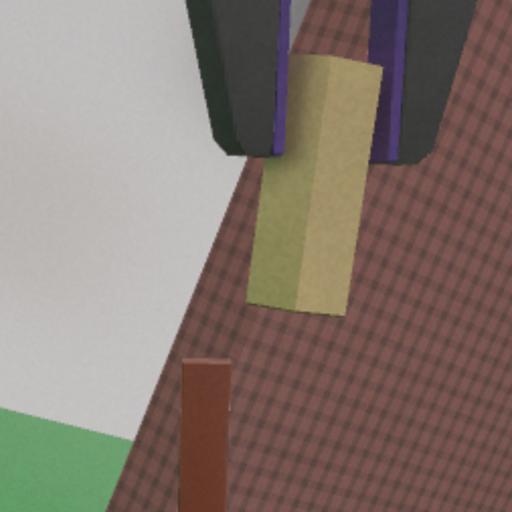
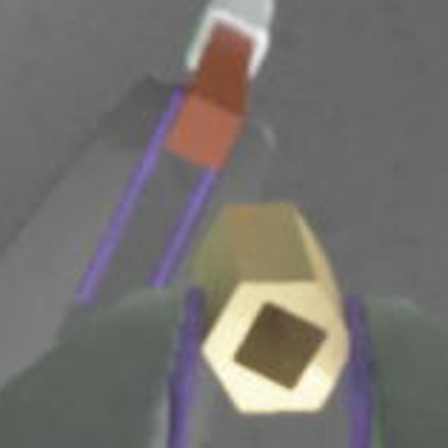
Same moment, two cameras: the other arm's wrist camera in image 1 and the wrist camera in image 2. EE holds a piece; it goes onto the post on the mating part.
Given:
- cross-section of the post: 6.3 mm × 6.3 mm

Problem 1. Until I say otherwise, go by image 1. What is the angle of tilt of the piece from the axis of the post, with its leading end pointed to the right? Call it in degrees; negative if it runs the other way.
-5
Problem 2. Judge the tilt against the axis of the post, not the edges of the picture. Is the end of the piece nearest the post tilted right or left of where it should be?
left
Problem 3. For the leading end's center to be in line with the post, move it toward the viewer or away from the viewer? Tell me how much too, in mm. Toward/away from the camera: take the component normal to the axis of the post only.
8 mm away
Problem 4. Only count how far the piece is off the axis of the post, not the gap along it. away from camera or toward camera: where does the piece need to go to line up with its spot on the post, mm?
away from camera, 8 mm
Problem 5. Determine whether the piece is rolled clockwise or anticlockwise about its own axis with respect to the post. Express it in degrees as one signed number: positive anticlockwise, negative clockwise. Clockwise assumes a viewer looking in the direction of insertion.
-4
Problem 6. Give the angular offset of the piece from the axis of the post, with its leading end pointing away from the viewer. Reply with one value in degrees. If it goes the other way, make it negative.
0
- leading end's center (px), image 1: (295, 309)
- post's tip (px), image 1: (206, 361)
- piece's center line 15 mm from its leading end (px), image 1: (313, 181)
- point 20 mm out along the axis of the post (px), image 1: (211, 198)
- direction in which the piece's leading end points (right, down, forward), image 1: [-0.13, 0.95, 0.27]
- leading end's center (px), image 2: (259, 258)
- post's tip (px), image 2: (203, 133)
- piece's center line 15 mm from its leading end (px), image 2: (269, 302)
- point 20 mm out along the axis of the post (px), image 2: (193, 169)
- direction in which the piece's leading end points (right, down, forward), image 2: [-0.09, -0.31, 0.95]
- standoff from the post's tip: 7 mm
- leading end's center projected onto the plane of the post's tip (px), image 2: (260, 241)
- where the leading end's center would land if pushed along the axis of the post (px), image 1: (292, 370)
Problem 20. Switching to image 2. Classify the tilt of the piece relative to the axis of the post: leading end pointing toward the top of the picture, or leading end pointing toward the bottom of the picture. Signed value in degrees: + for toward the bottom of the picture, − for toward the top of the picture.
-3
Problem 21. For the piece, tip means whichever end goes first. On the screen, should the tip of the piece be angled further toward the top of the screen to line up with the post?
No
